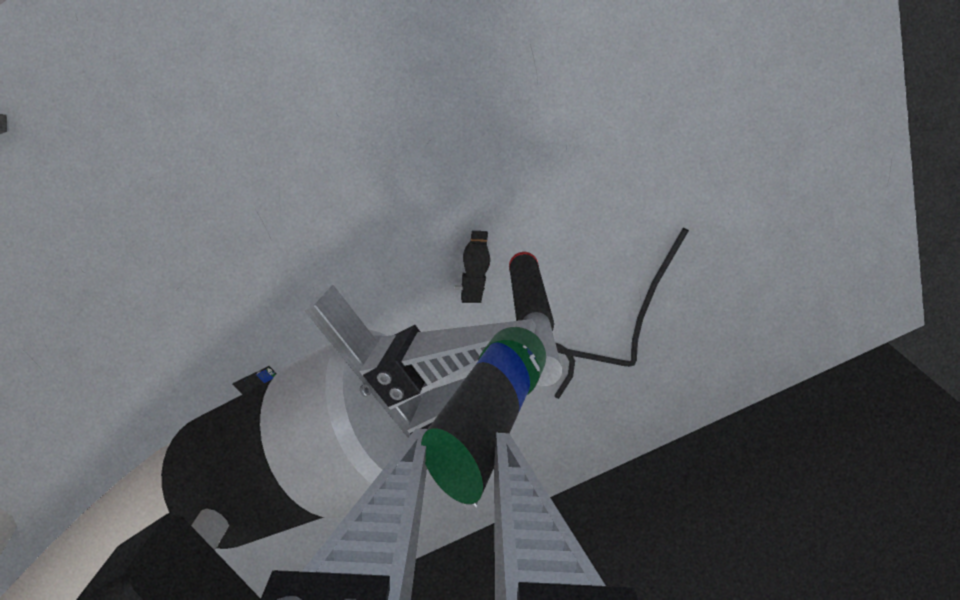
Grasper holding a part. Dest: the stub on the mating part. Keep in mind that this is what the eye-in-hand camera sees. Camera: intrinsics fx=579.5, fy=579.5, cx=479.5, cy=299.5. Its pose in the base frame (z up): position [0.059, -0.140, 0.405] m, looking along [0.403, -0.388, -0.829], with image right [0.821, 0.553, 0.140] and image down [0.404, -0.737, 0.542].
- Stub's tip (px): [545, 371]
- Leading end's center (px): [516, 354]
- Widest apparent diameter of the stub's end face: 34 px
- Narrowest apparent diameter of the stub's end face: 30 px
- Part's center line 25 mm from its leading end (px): [499, 384]
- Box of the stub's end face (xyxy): [528, 356, 561, 386]
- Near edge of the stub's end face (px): [542, 356]
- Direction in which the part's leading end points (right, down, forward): [0.26, -0.25, 0.93]
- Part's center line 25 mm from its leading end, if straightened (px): [521, 394]
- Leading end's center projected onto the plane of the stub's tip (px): [516, 349]
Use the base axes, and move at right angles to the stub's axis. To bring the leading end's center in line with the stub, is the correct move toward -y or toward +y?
-y
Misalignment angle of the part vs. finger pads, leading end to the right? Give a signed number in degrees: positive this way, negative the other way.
15
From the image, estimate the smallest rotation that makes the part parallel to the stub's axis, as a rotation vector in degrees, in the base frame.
[-2, 16, -2]
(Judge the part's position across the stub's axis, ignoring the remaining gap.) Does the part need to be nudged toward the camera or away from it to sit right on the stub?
Away from it
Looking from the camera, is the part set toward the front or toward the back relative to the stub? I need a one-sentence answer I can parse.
It is set toward the front.
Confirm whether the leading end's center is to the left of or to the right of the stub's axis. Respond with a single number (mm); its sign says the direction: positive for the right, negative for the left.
-8.4
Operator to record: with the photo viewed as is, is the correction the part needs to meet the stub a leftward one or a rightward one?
Rightward
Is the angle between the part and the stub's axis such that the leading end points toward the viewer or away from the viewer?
Away
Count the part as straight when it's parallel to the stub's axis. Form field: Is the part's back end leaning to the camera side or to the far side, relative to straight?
The back end leans 9° to the camera side.
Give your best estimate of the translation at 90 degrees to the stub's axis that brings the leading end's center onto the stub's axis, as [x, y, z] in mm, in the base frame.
[12.6, -1.4, 3.1]
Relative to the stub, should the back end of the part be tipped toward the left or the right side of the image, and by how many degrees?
Toward the right side, 13 degrees
